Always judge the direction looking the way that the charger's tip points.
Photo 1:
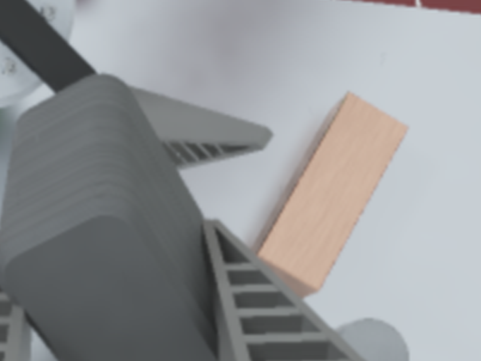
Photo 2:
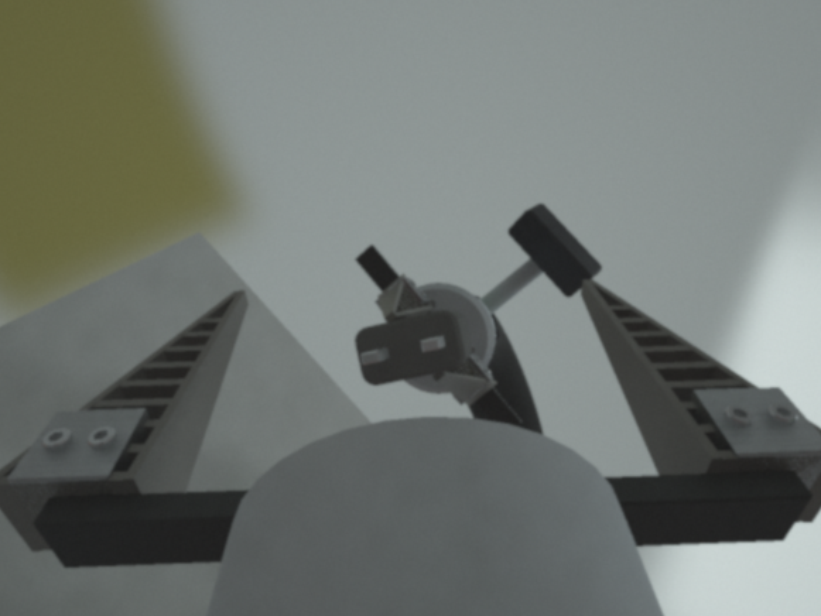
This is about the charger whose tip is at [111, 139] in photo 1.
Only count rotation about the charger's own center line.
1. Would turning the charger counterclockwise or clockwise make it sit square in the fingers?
Clockwise
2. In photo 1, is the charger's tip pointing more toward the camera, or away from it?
Away
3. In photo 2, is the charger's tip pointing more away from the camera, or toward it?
Toward
